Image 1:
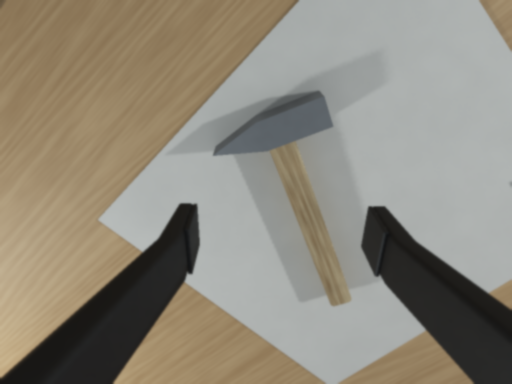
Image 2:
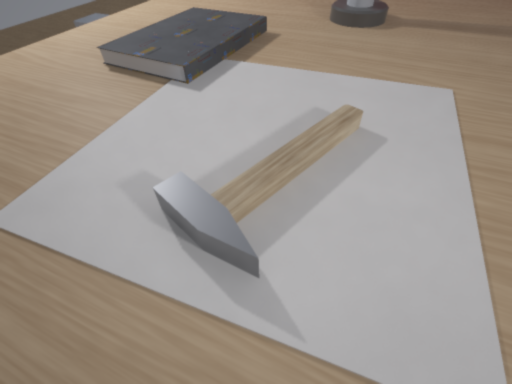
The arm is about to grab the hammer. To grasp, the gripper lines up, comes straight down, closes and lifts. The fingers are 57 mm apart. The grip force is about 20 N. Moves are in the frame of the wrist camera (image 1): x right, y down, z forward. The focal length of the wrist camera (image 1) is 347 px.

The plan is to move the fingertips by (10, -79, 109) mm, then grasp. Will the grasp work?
No.

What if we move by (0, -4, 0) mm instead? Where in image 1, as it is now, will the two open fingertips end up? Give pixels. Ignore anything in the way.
(199, 212) and (364, 214)

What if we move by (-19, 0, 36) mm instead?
(170, 216) and (297, 218)

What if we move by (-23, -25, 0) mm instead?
(131, 152) and (296, 154)

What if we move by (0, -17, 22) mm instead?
(207, 178) and (347, 180)

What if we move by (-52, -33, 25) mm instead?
(84, 139) and (221, 141)
